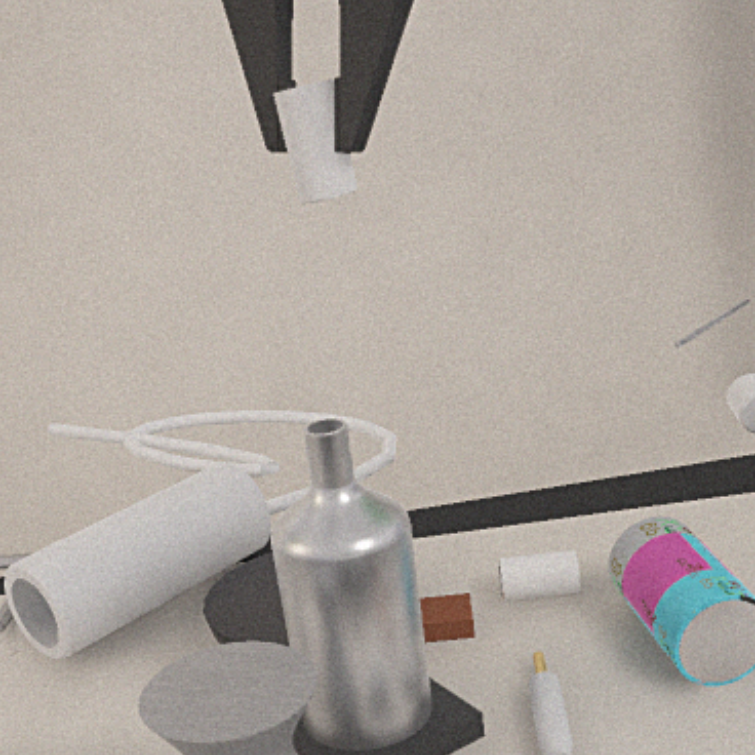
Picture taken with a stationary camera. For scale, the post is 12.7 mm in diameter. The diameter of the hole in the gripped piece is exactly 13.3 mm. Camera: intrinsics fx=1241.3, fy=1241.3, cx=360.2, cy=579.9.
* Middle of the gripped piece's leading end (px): [328, 196]
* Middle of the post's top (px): [325, 426]
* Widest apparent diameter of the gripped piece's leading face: 59 px
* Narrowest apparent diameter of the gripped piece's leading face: 5 px
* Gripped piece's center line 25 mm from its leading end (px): [306, 98]
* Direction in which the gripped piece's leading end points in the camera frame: [0.22, 0.90, 0.36]
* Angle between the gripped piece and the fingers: 14.4 degrees
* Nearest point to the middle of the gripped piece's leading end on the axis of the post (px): [292, 210]
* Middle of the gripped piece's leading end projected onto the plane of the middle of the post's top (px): [357, 408]
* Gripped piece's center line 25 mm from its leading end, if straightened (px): [315, 97]
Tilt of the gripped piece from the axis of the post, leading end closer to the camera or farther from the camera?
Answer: Closer
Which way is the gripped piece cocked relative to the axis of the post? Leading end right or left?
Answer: Right
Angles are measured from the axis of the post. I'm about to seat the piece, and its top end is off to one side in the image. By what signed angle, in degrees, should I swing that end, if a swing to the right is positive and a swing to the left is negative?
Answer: 5.4°
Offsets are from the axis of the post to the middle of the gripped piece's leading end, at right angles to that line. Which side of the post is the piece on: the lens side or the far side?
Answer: the far side
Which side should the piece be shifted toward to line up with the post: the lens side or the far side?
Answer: the lens side
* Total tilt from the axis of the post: 8.4 degrees
